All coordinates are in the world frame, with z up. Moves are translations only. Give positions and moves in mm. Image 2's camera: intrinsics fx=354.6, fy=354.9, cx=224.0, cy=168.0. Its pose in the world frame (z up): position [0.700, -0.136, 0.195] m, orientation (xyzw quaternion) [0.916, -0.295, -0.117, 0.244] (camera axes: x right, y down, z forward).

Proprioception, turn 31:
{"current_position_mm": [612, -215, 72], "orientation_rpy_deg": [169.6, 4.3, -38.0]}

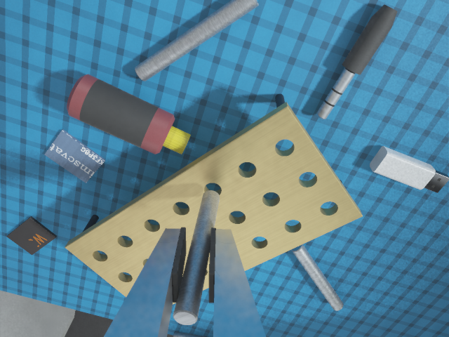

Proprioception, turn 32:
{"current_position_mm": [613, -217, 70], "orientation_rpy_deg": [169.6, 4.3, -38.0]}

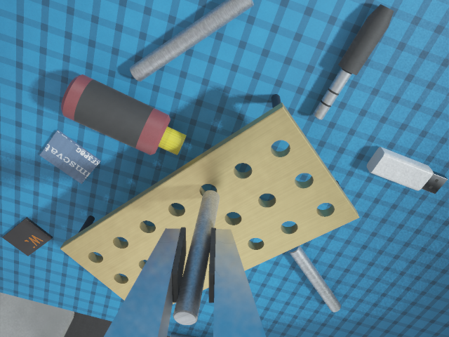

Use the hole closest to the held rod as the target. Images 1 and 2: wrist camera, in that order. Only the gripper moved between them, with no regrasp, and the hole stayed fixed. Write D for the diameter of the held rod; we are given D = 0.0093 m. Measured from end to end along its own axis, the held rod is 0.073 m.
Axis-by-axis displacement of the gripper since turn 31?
[1, -2, -2]
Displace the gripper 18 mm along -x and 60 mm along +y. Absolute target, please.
[595, -157, 70]
